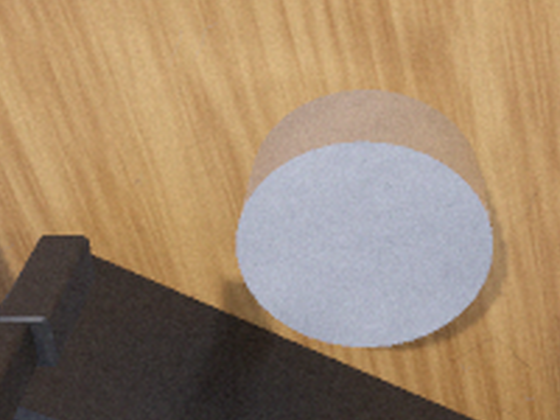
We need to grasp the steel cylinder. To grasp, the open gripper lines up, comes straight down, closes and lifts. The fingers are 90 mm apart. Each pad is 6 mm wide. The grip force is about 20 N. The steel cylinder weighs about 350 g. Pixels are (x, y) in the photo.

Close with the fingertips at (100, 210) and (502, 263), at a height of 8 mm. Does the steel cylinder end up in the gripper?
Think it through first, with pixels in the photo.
Way in: clear.
The fingers overlap it by 12 mm from their tips.
Width at the pads: 50 mm
Once gripped, the pads press on it about 15° from head-on.
Weight: about 350 g
Center of mass: (365, 219), 9 mm horizontally from the middle of where it's gripped
The pads can hold that.
Answer: Yes
